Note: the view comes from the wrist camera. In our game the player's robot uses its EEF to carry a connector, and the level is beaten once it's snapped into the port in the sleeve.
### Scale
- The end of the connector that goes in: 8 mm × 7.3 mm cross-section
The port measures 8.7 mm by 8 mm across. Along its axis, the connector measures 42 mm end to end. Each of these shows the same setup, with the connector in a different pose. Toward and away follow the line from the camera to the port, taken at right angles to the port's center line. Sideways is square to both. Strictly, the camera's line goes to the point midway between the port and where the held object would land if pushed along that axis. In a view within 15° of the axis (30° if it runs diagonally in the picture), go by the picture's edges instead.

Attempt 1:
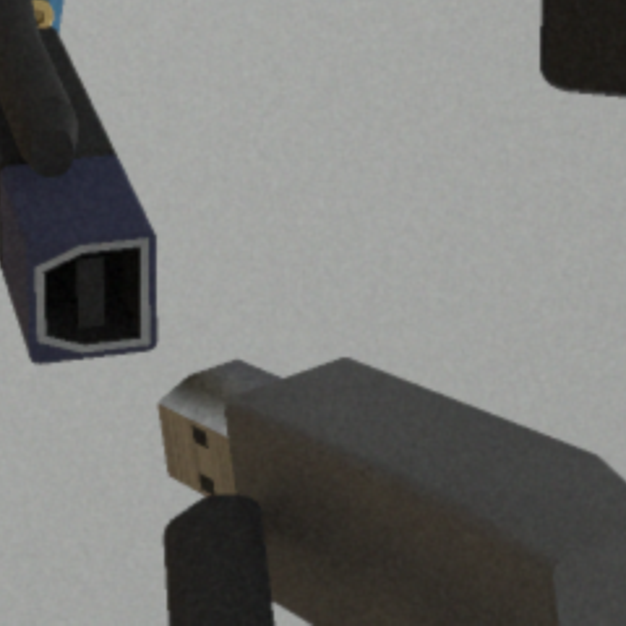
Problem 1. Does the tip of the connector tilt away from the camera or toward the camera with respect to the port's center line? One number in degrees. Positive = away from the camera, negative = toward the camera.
+10

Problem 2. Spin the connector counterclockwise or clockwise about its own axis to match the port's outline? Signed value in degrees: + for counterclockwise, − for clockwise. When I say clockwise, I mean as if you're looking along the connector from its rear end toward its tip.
-2

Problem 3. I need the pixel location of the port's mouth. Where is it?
[92, 298]

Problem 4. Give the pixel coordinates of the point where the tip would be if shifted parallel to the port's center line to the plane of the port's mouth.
[149, 306]

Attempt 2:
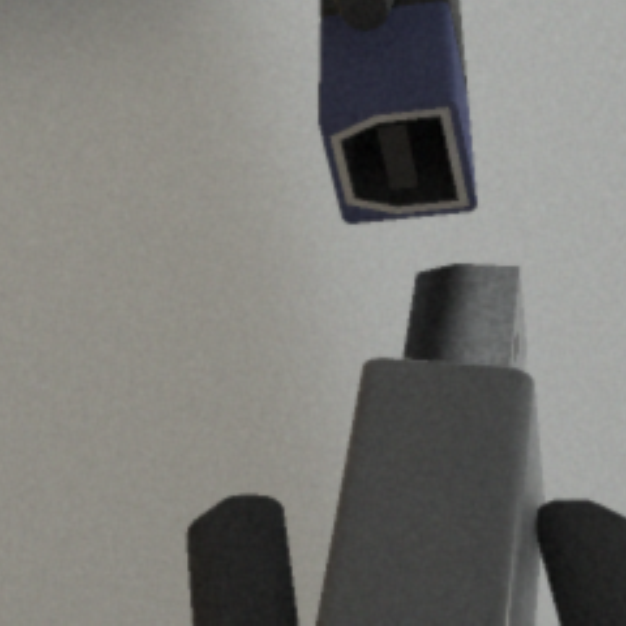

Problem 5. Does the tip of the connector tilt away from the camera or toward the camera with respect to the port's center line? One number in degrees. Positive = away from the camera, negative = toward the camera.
-1

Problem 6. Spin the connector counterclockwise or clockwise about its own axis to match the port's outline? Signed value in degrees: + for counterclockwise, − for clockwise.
+4

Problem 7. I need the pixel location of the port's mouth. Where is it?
[398, 163]

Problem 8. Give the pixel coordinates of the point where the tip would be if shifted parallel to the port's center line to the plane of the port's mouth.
[461, 175]

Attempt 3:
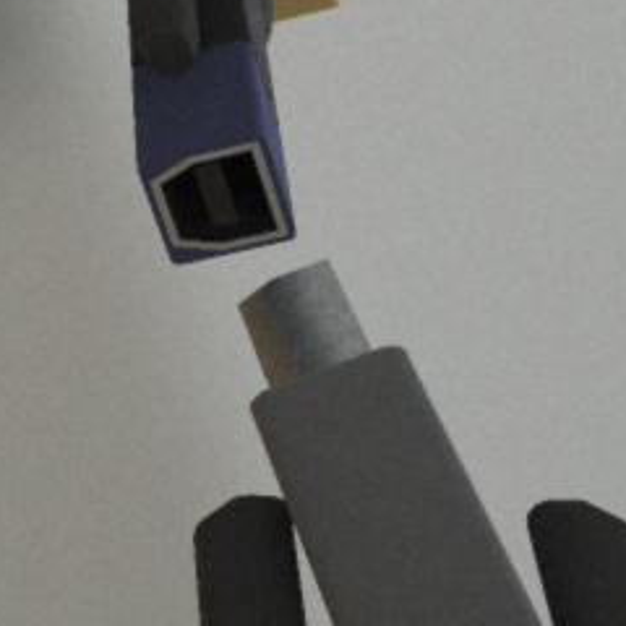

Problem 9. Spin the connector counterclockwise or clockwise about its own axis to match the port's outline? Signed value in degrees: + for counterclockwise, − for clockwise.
-1

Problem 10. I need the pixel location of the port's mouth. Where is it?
[217, 201]

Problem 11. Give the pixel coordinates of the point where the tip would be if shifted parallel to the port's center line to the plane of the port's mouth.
[272, 174]

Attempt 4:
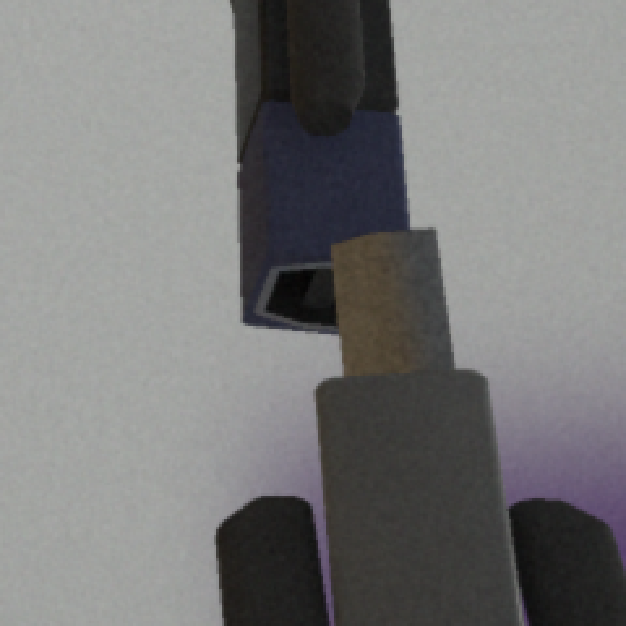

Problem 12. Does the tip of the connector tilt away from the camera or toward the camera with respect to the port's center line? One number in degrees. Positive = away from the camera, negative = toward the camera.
-1

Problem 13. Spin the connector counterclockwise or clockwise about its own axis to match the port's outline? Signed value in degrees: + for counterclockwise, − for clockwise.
-17

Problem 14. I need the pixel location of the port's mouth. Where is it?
[325, 296]

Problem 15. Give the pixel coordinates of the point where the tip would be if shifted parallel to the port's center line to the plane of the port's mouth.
[385, 253]

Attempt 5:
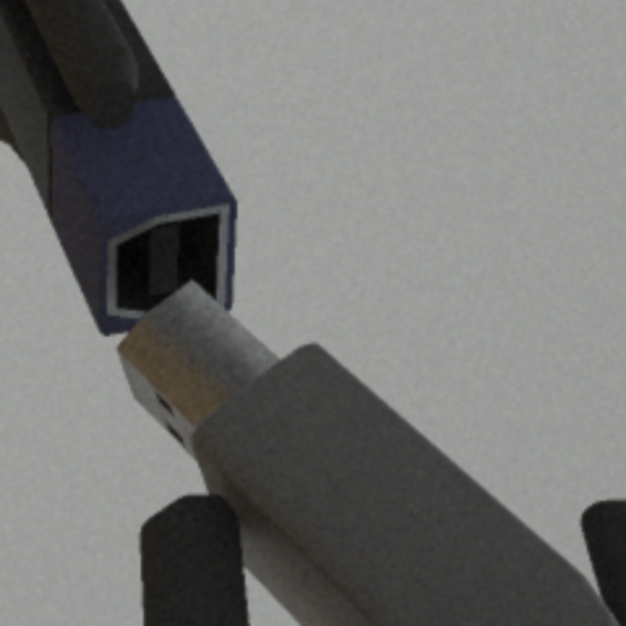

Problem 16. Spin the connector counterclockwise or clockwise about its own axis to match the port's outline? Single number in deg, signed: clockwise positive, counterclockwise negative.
+16

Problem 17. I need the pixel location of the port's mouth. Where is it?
[167, 267]

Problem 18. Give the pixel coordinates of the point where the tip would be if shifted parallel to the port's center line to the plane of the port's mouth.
[138, 292]

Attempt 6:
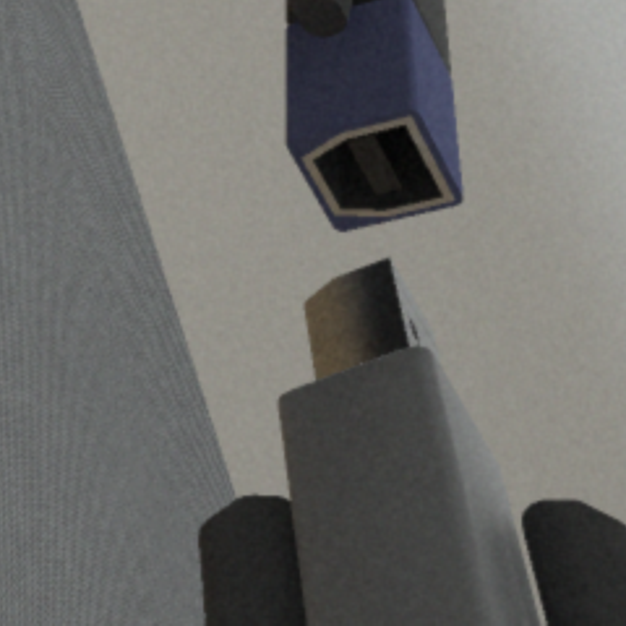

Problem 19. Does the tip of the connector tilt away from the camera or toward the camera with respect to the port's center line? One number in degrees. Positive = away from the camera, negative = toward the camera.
+8

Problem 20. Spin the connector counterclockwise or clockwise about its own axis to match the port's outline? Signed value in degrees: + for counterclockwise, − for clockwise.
-2

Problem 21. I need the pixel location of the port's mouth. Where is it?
[375, 172]

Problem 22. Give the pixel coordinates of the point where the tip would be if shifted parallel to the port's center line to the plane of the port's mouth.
[359, 181]

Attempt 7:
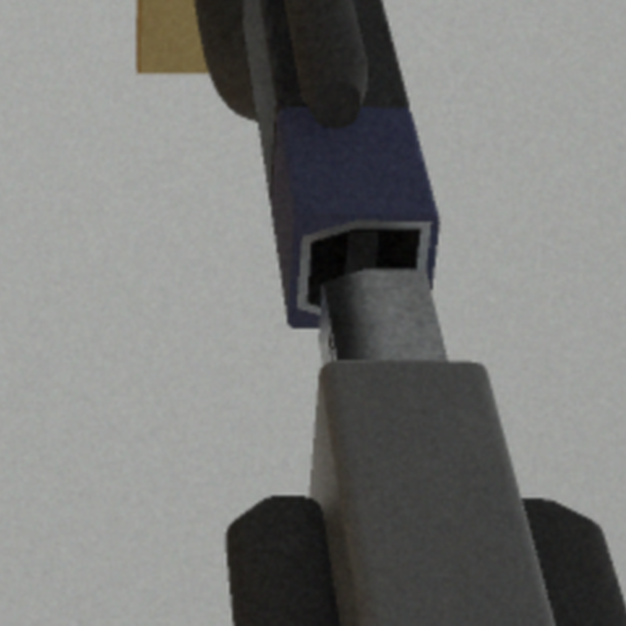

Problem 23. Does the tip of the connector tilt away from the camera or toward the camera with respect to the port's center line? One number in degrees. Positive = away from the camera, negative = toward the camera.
0

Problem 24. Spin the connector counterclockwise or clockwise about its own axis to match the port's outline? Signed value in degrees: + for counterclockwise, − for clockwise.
0

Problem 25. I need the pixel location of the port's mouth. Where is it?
[362, 272]

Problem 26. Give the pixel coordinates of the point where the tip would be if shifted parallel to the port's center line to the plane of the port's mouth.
[362, 272]

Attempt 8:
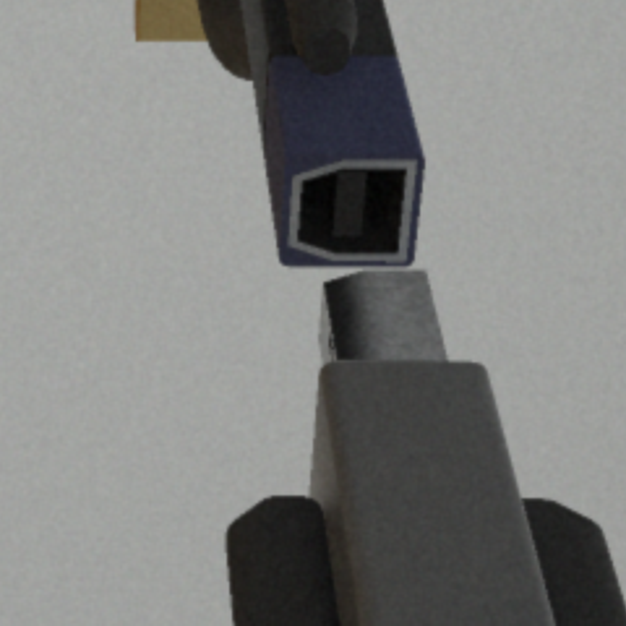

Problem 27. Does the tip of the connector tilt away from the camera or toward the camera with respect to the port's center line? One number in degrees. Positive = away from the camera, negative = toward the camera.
0

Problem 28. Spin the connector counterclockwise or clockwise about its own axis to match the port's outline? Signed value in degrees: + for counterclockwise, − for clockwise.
0

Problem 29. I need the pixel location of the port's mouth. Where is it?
[350, 211]

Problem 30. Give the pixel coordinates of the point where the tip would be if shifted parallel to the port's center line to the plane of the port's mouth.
[350, 211]
